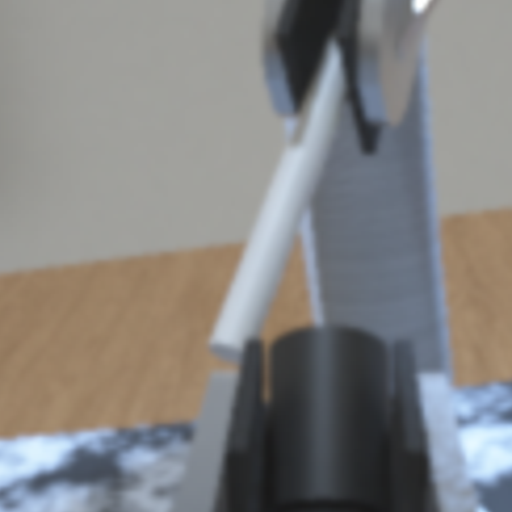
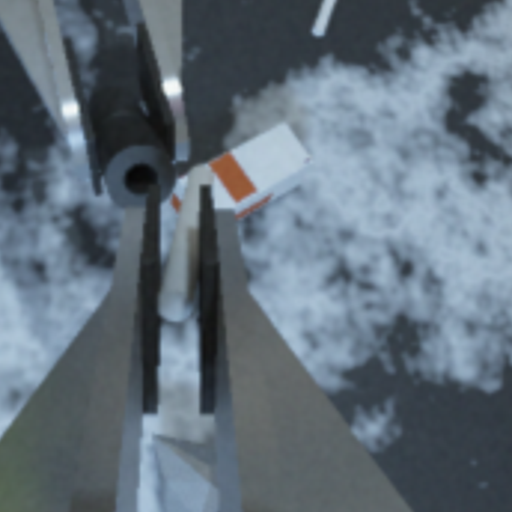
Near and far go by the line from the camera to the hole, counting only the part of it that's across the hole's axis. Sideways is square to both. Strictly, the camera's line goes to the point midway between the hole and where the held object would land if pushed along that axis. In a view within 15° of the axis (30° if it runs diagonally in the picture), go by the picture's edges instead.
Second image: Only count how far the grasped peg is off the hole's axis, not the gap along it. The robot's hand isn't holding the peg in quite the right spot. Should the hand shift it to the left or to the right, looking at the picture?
It should shift it to the left.
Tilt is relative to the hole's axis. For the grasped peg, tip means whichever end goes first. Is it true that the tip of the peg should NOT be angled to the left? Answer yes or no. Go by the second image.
no
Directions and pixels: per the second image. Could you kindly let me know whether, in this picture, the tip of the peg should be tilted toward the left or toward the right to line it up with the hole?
The tip should be tilted toward the left.
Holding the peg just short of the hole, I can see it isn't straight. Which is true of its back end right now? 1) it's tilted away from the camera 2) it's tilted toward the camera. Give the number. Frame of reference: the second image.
2
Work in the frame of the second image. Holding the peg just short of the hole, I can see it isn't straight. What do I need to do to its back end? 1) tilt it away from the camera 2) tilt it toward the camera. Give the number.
1
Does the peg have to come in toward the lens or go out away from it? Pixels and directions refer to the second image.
in
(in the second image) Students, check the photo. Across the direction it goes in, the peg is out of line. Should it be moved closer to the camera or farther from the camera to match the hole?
Closer
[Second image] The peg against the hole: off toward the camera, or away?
away
